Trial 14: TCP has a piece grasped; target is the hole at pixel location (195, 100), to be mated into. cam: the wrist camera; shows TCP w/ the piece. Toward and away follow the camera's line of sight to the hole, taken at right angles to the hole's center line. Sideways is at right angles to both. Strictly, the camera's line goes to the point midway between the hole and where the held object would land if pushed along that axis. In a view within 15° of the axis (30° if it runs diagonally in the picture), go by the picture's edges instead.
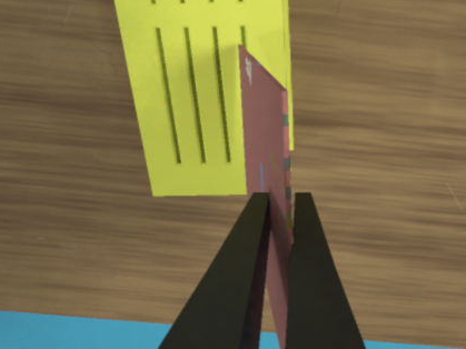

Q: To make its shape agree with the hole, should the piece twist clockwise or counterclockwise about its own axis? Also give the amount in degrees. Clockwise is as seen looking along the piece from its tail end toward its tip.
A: Counterclockwise, 1°
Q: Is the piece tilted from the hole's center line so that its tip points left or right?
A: Left
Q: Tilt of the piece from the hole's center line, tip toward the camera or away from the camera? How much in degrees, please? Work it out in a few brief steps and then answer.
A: Tip at [243, 120]
50 mm back along its center line: [261, 174]
If it were straight, that would be at [213, 213]
The difference has a component of 48.7 px toward the camera
At about 3.53 px/mm, that's 48.7 / 3.53 = 13.8 mm
Its tail end leans asin(13.8 / 50) = 16° that way, so its tip points away from the camera
Answer: Away, 16°
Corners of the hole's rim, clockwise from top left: [183, 29], [187, 29], [205, 162], [201, 162]
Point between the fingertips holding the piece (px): [282, 208]
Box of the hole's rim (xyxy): [183, 29, 205, 162]
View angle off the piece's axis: 16°
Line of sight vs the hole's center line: 28°
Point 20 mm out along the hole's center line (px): [179, 125]
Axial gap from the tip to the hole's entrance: 8.8 mm
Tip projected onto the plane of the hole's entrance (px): [246, 109]
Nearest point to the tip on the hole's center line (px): [188, 110]
